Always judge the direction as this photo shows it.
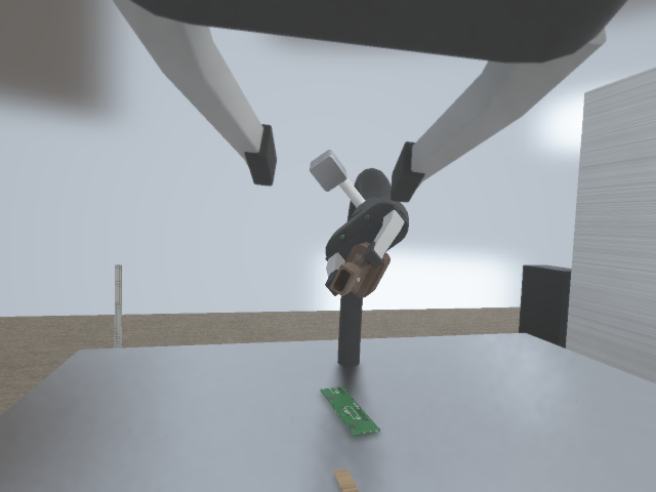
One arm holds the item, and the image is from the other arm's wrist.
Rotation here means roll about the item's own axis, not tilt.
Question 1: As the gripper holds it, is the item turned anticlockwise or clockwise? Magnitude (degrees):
Anticlockwise, 25.8 deg
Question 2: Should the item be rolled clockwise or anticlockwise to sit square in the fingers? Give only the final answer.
Clockwise
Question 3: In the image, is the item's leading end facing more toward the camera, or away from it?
Toward
